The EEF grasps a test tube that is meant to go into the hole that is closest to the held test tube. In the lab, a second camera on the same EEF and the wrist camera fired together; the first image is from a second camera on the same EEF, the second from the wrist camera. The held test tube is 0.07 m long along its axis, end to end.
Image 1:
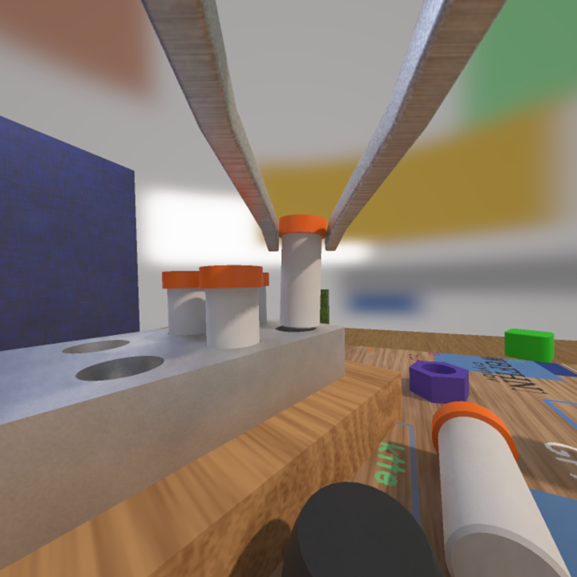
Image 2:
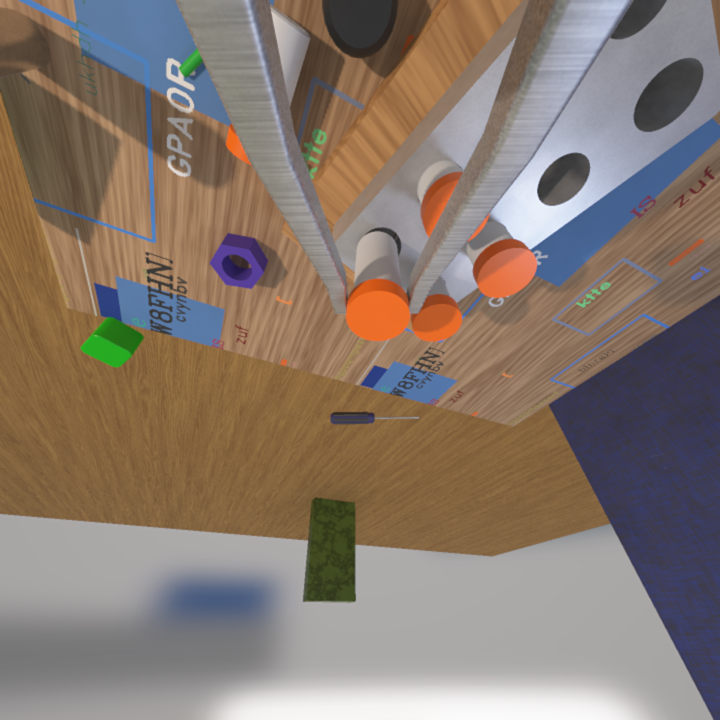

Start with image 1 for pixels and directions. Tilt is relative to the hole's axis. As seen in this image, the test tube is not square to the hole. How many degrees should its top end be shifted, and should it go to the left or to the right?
2.8 degrees, to the left
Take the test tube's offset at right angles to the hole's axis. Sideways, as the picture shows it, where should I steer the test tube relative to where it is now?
Further left
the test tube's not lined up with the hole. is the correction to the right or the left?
to the left
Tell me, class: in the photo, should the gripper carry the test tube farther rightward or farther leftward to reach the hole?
It should carry it farther leftward.
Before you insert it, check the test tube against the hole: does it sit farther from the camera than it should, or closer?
Farther
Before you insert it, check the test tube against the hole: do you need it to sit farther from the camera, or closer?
Closer
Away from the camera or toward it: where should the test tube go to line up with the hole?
Toward it
